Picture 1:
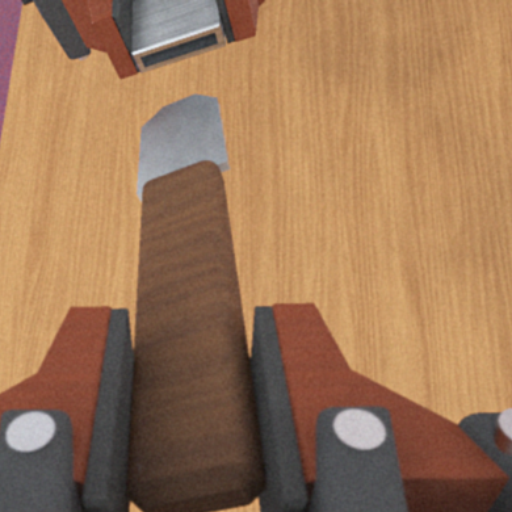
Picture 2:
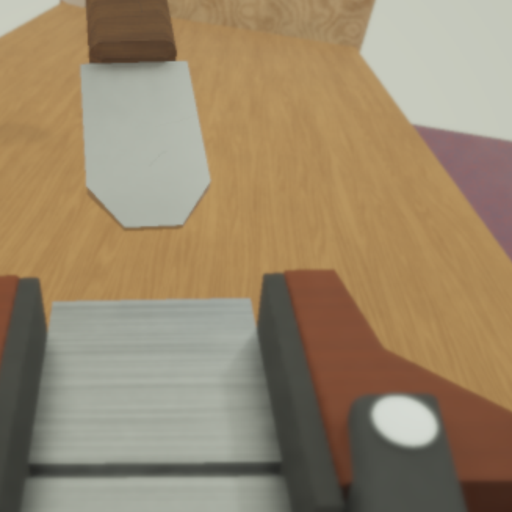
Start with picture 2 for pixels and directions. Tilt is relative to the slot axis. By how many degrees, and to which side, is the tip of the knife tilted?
4° to the right

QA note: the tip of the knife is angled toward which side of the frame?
Right

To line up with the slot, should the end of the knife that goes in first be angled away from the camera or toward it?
toward

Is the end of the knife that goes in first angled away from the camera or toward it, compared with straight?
away

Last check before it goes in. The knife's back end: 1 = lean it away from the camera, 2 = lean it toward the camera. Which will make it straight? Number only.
1
